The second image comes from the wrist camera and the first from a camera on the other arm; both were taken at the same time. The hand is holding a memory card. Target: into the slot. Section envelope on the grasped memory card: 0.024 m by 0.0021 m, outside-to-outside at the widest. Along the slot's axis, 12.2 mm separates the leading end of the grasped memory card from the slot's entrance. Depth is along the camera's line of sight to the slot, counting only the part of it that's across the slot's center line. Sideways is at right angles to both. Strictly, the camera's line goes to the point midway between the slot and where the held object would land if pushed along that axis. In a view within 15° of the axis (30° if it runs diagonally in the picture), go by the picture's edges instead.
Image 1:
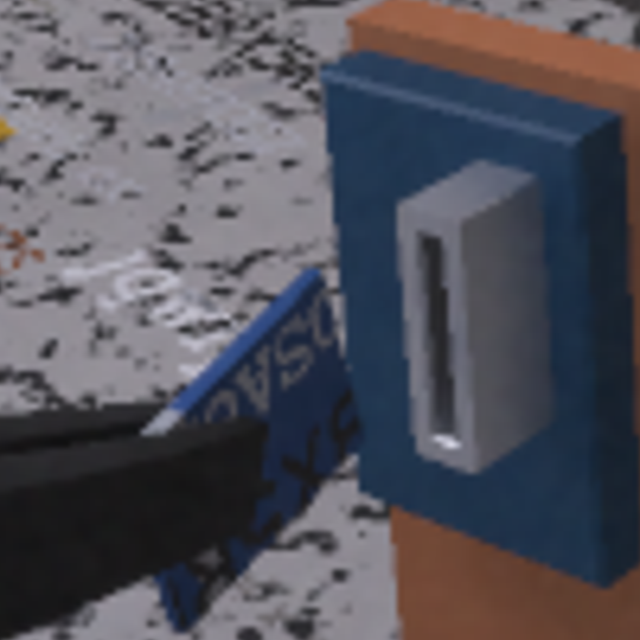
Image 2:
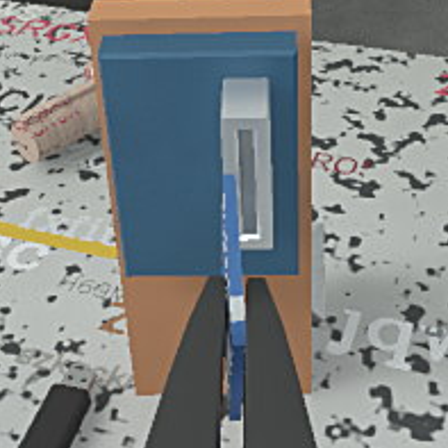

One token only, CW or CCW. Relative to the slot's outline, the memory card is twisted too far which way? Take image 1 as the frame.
CW

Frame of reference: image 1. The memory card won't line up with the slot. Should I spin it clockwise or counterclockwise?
Spin it 4° counterclockwise.

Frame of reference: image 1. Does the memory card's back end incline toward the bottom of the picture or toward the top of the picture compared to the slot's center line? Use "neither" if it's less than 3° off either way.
Down

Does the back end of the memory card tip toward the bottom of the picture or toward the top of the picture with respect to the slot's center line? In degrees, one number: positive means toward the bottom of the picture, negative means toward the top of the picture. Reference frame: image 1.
13

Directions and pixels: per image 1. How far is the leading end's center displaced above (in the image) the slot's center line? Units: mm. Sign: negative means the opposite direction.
4.1

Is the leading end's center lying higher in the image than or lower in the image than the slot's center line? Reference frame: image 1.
Higher

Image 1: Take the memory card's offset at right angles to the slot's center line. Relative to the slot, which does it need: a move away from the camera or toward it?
toward

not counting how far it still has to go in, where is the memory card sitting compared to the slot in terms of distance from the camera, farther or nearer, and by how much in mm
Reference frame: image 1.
farther, 1.0 mm

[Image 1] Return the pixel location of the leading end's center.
[337, 354]

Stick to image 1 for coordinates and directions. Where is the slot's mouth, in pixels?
[436, 340]

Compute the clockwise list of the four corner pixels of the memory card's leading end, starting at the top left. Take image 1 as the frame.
[308, 265], [324, 270], [366, 439], [350, 434]

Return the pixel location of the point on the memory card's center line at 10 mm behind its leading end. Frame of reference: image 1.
[282, 412]

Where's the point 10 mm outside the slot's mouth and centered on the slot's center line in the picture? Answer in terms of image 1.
[376, 377]

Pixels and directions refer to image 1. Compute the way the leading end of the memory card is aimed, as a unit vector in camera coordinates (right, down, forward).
[0.59, -0.56, 0.58]

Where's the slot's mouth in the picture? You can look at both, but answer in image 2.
[247, 186]

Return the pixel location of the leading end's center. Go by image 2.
[227, 216]

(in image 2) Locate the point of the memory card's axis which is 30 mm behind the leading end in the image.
[236, 373]

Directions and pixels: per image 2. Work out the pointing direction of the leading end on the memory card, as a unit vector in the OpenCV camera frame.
[-0.05, -0.70, 0.71]

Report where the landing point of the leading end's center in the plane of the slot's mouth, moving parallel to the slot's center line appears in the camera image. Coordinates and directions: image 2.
[229, 175]

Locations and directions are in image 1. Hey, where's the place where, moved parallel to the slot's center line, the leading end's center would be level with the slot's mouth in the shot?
[412, 311]

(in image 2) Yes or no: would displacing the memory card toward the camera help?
No

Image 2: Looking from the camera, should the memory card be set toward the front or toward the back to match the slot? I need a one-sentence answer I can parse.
It should be set toward the back.
